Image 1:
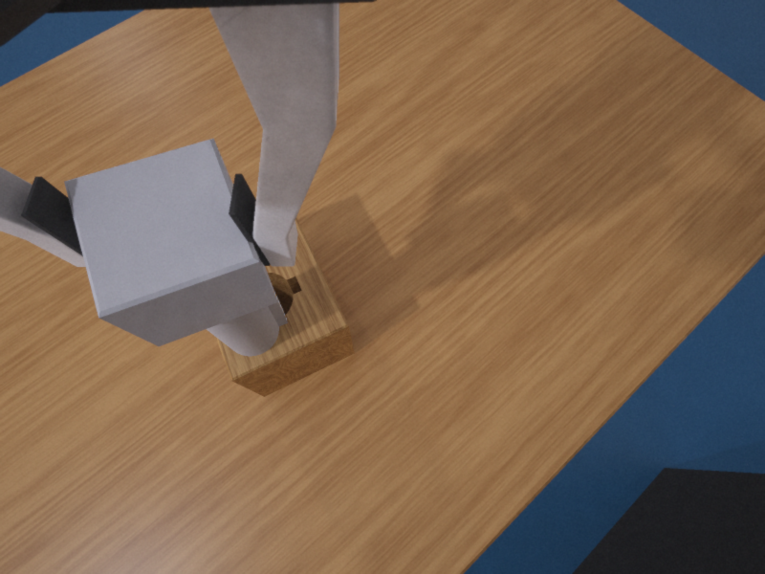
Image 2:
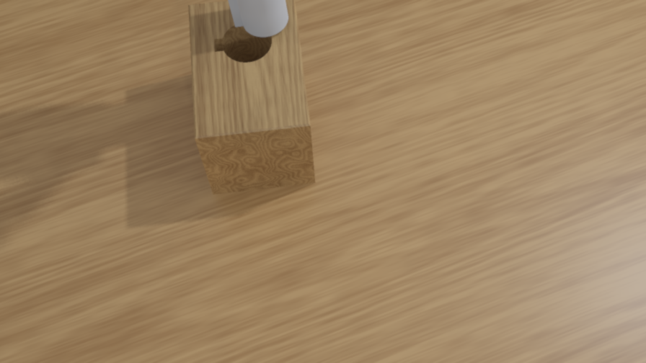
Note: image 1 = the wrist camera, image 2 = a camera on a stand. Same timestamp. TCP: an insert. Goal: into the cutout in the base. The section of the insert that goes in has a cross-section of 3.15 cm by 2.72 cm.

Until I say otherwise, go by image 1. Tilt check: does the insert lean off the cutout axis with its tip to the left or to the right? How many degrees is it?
4 degrees left

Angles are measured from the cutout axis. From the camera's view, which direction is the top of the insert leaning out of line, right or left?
Right

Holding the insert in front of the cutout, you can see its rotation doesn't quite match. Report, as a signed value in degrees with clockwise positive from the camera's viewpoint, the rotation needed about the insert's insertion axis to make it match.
-3 degrees

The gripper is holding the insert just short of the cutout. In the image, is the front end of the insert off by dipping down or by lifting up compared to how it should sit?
up

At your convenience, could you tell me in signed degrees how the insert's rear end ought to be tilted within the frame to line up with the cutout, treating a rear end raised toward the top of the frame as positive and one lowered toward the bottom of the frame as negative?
+2°

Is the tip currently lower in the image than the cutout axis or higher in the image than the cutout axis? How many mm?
17.6 mm lower

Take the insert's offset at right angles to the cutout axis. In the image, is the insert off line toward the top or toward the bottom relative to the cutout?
Toward the bottom

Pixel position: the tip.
[252, 329]

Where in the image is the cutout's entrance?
[265, 298]

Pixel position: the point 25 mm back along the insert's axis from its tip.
[241, 317]

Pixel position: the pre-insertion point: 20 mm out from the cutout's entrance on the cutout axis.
[255, 284]

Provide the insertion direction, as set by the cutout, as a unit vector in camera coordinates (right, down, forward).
[0.00, 0.35, 0.94]

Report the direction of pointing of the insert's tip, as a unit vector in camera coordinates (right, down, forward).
[-0.08, 0.31, 0.95]

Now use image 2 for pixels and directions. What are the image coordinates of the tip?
[265, 19]

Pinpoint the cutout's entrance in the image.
[246, 41]

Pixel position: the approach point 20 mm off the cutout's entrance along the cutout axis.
[242, 20]

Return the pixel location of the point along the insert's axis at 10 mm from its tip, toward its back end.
[262, 7]

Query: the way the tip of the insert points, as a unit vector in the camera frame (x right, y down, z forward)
[0.09, 0.51, 0.85]

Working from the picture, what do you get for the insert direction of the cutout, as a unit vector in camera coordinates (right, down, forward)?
[0.03, 0.46, 0.89]

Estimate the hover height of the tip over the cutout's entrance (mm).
1.7

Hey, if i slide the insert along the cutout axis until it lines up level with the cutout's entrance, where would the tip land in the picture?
[265, 21]

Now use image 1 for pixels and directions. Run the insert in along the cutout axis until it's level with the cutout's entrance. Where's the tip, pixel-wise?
[253, 330]

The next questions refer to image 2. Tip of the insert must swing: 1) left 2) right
1

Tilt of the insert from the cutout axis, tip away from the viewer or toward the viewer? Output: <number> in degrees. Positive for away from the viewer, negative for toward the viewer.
-4

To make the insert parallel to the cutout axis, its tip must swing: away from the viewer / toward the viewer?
away
